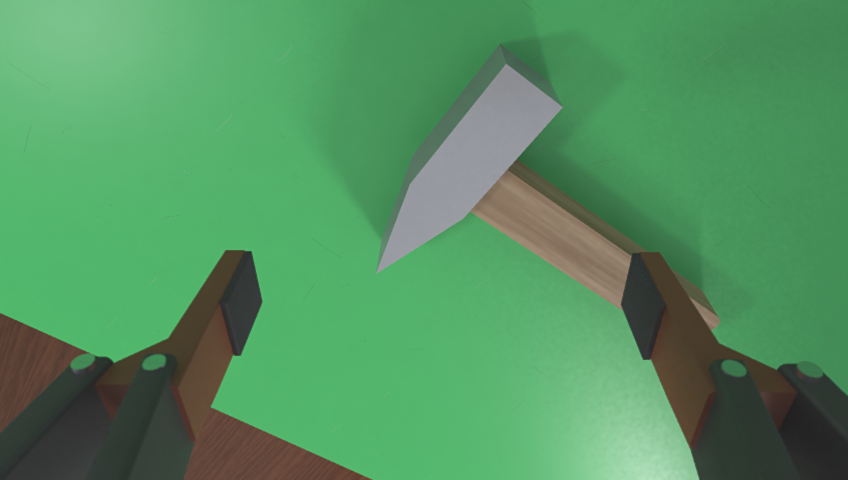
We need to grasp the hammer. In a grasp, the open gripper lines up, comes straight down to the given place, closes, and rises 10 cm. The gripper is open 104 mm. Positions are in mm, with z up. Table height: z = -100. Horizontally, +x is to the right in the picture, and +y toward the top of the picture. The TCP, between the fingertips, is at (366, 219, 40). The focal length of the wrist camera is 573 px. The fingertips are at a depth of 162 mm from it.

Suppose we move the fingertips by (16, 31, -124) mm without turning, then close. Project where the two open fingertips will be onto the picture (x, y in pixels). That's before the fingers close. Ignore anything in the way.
(359, 49) and (600, 48)

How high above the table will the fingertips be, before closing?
16 mm

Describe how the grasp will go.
It slips out as the fingers close.
